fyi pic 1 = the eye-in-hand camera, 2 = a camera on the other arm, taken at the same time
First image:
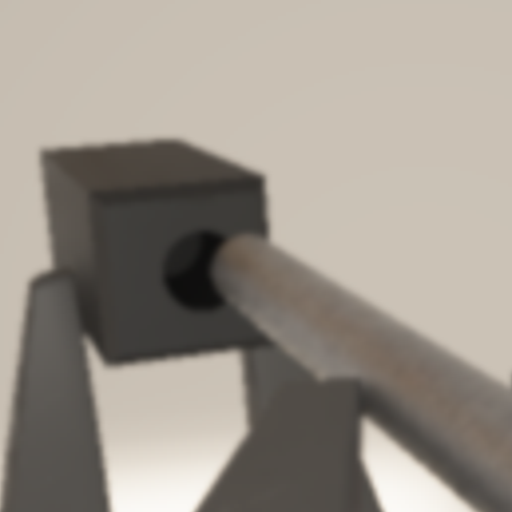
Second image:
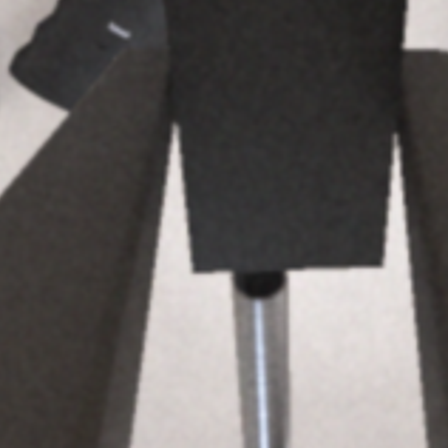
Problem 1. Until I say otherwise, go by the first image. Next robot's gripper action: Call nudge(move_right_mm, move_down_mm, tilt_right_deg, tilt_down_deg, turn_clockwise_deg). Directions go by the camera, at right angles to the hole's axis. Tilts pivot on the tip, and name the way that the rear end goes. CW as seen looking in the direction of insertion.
nudge(-1.6, 3.3, 0, 0, 0)
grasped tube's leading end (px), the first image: (248,270)
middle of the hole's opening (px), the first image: (203,271)
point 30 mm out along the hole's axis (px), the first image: (255,313)
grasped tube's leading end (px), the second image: (259,276)
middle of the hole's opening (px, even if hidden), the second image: (269,206)
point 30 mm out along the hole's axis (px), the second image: (272,334)
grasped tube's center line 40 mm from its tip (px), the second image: (265,417)
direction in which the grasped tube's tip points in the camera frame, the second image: [-0.01, -0.76, -0.65]
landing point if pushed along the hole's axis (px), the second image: (256,188)
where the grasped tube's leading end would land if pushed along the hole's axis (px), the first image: (214,246)

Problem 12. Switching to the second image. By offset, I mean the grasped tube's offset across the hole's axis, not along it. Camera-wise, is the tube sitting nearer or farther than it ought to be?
farther

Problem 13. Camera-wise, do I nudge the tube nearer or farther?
nearer
